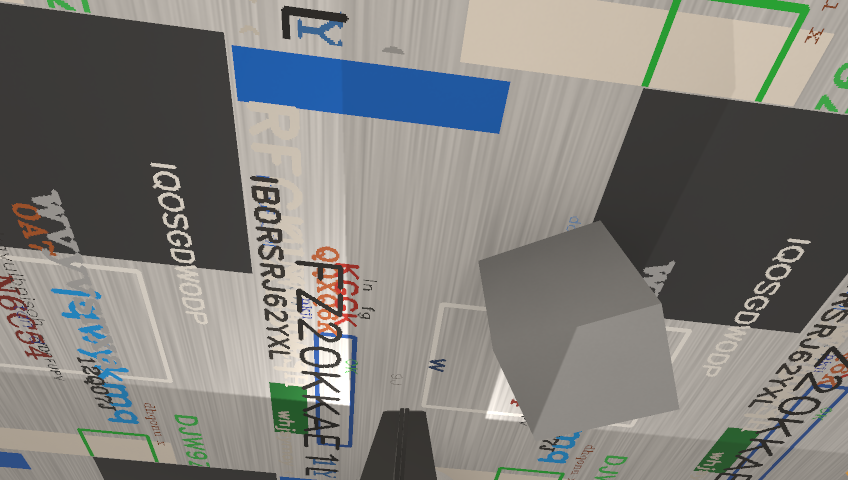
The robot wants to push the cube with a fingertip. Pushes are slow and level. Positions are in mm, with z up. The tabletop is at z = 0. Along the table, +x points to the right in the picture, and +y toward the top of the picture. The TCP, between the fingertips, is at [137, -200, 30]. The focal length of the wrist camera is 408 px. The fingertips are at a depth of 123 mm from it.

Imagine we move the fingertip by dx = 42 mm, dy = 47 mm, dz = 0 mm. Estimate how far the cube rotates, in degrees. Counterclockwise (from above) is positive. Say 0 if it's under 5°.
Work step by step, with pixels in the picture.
The push goes from [405, 421] to [575, 301].
In the picture, it goes mostly right.
The center of mass is at [568, 327]. Projected to the push's height, it's at [580, 356].
The push's line passes above the center of mass.
Pushing right, above the center of mass, turns it clockwise.
Answer: -48

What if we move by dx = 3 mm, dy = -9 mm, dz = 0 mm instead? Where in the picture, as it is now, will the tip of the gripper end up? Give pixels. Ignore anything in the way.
[414, 440]

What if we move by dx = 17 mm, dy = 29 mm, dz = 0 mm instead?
[468, 355]
